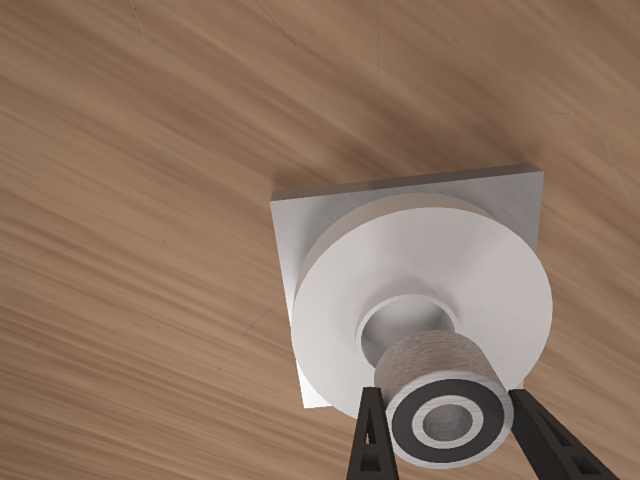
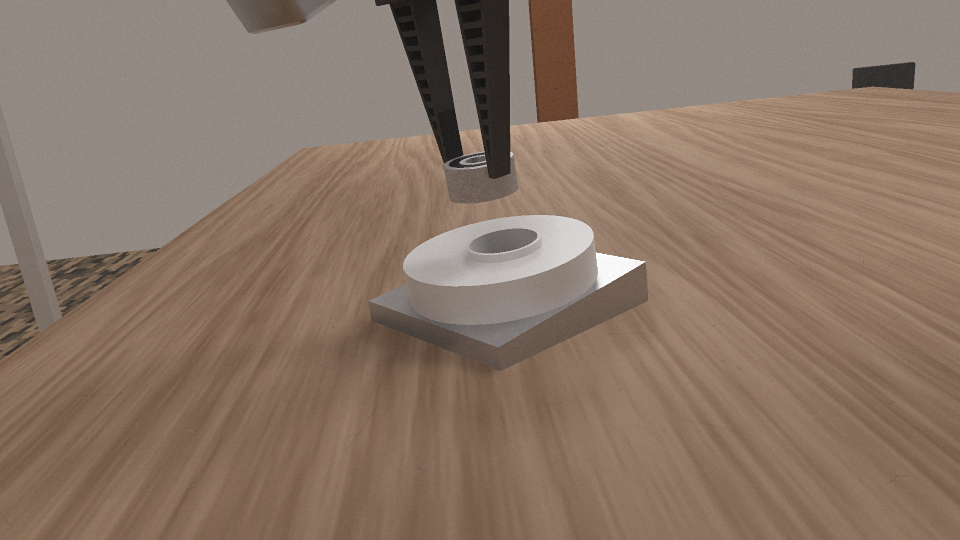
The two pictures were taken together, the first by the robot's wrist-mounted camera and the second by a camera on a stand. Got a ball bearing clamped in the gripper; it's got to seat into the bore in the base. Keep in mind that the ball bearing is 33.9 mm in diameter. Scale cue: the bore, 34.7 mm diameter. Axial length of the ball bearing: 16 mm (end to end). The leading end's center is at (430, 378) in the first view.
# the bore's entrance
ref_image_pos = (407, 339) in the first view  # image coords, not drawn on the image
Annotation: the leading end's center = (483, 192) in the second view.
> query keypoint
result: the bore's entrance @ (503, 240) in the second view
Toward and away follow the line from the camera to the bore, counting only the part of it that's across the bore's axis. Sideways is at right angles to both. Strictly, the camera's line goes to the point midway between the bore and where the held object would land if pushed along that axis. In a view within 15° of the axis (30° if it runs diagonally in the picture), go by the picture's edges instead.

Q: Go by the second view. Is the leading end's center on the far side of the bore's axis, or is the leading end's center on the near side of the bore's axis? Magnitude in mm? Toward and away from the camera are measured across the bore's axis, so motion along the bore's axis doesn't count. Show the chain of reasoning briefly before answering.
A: The second view: leading end at (483, 192), bore at (503, 240)
The first view: leading end at (430, 378), bore at (407, 339)
Let g be the gap along the axis, d the offset away from the second view's camera, and s the offset to the right in the second view
s ≈ -5.2 mm
In the second view it looks 24.4 mm out along the axis: 0.95 g + 0.32 d = 24.4
In the first view it looks 2.6 mm across the axis (right is positive): 0.59 d - 0.8 s = 2.6
Solving: g = 26.6 mm, d = -2.6 mm
=> 2.6 mm to the near side

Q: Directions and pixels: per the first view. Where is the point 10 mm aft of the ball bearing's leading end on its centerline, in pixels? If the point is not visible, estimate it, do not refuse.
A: (440, 403)

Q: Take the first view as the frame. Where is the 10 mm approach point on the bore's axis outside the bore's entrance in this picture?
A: (414, 357)

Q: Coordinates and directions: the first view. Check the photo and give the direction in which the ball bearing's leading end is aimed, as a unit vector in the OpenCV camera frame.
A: [0.01, -0.37, 0.93]

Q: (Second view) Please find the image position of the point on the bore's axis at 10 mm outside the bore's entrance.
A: (499, 221)

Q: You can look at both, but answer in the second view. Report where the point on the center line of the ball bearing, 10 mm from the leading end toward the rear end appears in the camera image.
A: (480, 172)

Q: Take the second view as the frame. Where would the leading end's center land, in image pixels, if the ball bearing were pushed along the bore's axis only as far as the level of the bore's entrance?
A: (493, 244)

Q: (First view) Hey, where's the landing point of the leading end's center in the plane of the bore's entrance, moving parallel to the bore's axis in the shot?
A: (411, 326)
